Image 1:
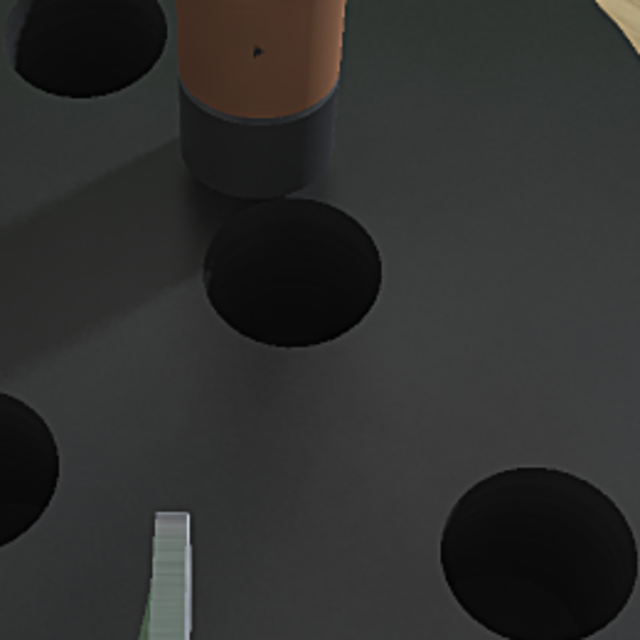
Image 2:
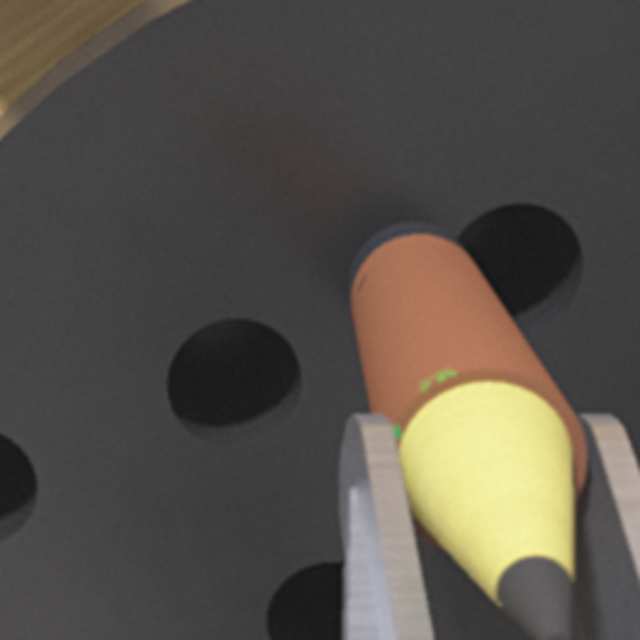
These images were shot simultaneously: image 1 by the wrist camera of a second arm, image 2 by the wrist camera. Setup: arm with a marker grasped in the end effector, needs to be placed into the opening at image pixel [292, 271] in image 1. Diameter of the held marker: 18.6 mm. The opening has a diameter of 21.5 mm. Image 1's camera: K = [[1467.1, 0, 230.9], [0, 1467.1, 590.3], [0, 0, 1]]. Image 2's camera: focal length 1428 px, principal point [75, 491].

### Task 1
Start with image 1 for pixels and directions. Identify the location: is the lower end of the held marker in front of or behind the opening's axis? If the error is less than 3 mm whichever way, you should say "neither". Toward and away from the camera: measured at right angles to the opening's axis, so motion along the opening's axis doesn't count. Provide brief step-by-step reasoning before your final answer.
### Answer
Image 1: leading end at [256, 151], opening at [292, 271]
Image 2: leading end at [409, 282], opening at [512, 272]
Let g be the gap along the axis, d the offset away from image 1's camera, and s the offset to the right in image 1
s ≈ -4.4 mm
In image 1 it looks 14.3 mm out along the axis: 0.58 g + 0.82 d + 0.02 s = 14.3
In image 2 it looks -10.3 mm out along the axis: 0.37 g - 0.83 d - 0.41 s = -10.3
Solving: g = 2.6 mm, d = 15.7 mm
Answer: Behind

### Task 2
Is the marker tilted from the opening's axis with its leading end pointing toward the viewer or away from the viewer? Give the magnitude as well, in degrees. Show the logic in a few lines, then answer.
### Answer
Leading end at [256, 151]
10 mm back along its center line: [258, 84]
If it were straight, that would be at [255, 93]
The difference has a component of 10.2 px away from the viewer
At about 6.75 px/mm, that's 10.2 / 6.75 = 1.5 mm
Its rear end leans asin(1.5 / 10) = 9° that way, so its leading end points toward the viewer
Answer: Toward, 9°

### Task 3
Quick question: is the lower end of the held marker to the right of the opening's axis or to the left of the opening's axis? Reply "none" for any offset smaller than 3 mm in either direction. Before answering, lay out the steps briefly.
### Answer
Leading end at [256, 151], opening at [292, 271]
Gap along the axis ≈ 2.6 mm
Pushed straight in, it lands at [256, 164]
Its miss has a component of 36.1 px to the left
Scale that way ≈ 8.19 px/mm
Offset = 36.1 / 8.19 = 4.4 mm
Answer: Left

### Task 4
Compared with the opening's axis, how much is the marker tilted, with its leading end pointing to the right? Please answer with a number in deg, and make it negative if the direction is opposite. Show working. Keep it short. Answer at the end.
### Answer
Leading end at [256, 151]
10 mm back along its center line: [258, 84]
If it were straight, that would be at [255, 93]
The difference has a component of 2.7 px to the right
At about 8.58 px/mm, that's 2.7 / 8.58 = 0.3 mm
Its rear end leans asin(0.3 / 10) = 2° that way, so its leading end points to the left
Answer: -2
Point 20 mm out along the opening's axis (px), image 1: [294, 161]
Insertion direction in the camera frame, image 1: [0.03, 0.39, 0.92]
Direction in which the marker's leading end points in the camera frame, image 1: [-0.01, 0.52, 0.85]
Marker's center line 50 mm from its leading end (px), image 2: [442, 361]
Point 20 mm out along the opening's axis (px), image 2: [552, 308]
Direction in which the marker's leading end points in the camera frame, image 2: [0.14, -0.33, 0.93]
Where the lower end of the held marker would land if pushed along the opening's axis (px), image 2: [406, 277]
